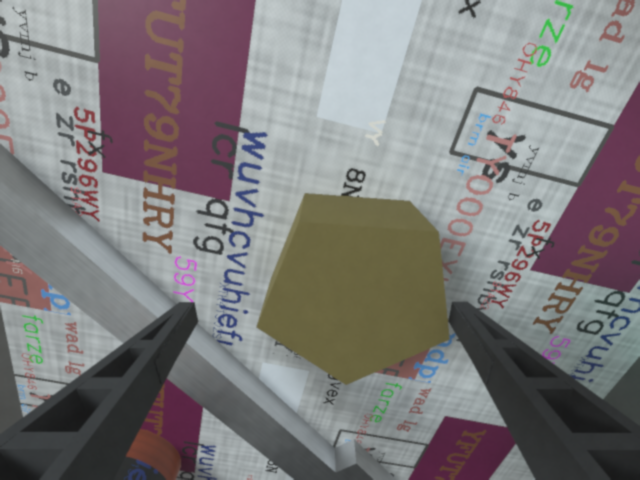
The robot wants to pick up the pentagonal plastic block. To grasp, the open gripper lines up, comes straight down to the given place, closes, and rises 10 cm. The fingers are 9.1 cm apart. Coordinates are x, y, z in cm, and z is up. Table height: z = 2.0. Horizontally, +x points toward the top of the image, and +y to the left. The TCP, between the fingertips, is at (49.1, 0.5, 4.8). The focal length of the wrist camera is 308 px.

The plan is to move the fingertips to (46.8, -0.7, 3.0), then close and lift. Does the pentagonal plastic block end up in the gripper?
No.
